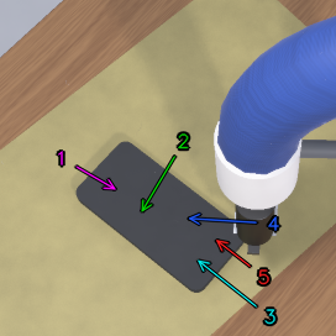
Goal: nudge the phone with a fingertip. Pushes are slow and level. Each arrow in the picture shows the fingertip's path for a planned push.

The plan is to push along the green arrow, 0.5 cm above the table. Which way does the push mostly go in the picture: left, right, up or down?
down

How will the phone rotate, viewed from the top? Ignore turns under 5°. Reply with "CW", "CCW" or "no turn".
CCW
